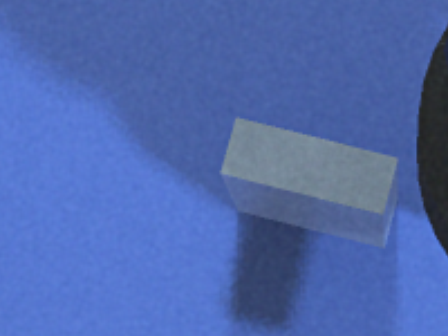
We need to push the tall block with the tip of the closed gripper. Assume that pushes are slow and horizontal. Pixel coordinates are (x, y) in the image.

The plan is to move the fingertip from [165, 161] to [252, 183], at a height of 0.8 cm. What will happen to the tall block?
It slides along with almost no turn.
